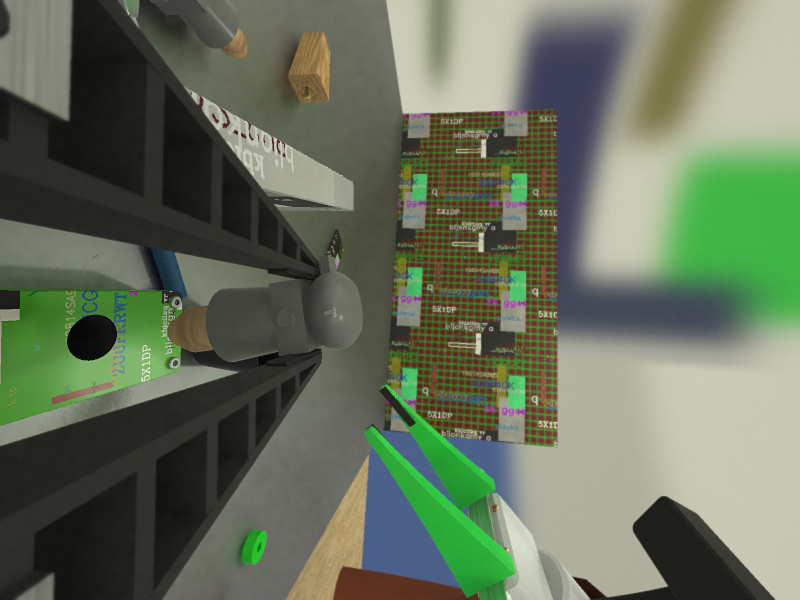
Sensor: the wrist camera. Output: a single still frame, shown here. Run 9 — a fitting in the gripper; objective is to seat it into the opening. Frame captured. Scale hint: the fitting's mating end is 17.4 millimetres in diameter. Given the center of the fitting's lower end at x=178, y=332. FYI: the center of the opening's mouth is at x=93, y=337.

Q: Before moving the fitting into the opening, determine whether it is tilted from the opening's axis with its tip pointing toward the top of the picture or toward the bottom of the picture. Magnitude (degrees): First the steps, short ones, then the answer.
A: Tip at x=178, y=332
50 mm back along its center line: x=300, y=315
If it were straight, that would be at x=300, y=339
The difference has a component of 24.5 px toward the top of the picture
At about 2.7 px/mm, that's 24.5 / 2.7 = 9.1 mm
Its rear end leans asin(9.1 / 50) = 10° that way, so its tip points toward the bottom of the picture
=> down, 10 deg

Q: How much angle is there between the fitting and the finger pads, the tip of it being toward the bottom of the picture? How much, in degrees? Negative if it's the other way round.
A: +8

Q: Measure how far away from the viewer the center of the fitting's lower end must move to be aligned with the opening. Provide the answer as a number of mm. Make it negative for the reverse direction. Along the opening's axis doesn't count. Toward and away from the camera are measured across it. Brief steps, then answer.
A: Tip at x=178, y=332, opening at x=93, y=337
Gap along the axis ≈ 30.6 mm
Pushed straight in, it lands at x=109, y=327
Its miss has a component of 13.1 px away from the viewer
Scale that way ≈ 2.64 px/mm
Offset = 13.1 / 2.64 = 5.0 mm
=> -5.0

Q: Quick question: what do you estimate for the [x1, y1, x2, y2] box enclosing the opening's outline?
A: [67, 314, 116, 360]

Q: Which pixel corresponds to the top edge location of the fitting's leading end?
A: x=178, y=319

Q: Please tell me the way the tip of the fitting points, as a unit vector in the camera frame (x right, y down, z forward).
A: [-0.99, 0.14, 0.09]
